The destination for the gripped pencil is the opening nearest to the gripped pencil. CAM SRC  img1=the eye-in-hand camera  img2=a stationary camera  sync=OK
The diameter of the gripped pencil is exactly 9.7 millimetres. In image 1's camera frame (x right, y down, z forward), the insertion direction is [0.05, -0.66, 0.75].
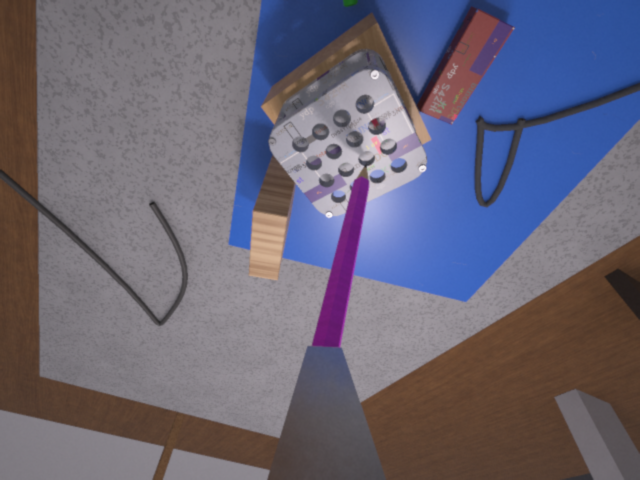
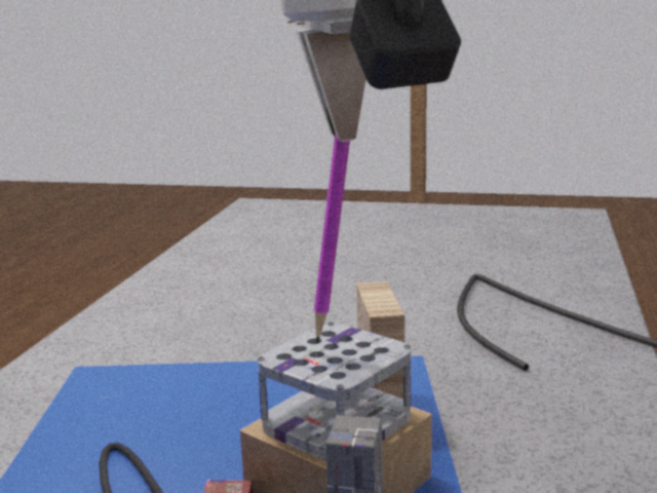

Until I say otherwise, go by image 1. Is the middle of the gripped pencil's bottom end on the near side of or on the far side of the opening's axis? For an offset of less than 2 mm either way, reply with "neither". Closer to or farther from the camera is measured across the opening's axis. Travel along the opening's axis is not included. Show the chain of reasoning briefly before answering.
Image 1: leading end at (365, 165), opening at (366, 158)
Image 2: leading end at (317, 344), opening at (316, 354)
Let g be the gap along the axis, d the offset away from image 1's camera, and s the offset to the right in image 1
s ≈ -0.9 mm
In image 1 it looks 3.6 mm out along the axis: 0.46 g + 0.89 d = 3.6
In image 2 it looks 6.4 mm out along the axis: 0.91 g + 0.38 d - 0.18 s = 6.4
Solving: g = 6.6 mm, d = 0.6 mm
=> neither
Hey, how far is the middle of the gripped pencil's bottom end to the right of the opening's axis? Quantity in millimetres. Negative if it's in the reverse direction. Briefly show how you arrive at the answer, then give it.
Leading end at (365, 165), opening at (366, 158)
Gap along the axis ≈ 6.7 mm
Pushed straight in, it lands at (365, 159)
Its miss has a component of 1.5 px left
Scale that way ≈ 1.67 px/mm
Offset = 1.5 / 1.67 = 0.9 mm
=> -0.9
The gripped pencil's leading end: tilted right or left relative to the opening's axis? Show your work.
Leading end at (365, 165)
50 mm back along its center line: (355, 214)
If it were straight, that would be at (371, 215)
The difference has a component of 15.8 px left
At about 2.11 px/mm, that's 15.8 / 2.11 = 7.5 mm
Its tail end leans asin(7.5 / 50) = 9° that way, so its leading end points right
=> right
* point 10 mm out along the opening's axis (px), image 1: (367, 166)
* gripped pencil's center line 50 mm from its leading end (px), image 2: (326, 267)
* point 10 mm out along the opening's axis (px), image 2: (316, 339)
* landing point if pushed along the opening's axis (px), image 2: (317, 353)
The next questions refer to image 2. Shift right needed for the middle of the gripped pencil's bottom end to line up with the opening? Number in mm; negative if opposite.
-0.5
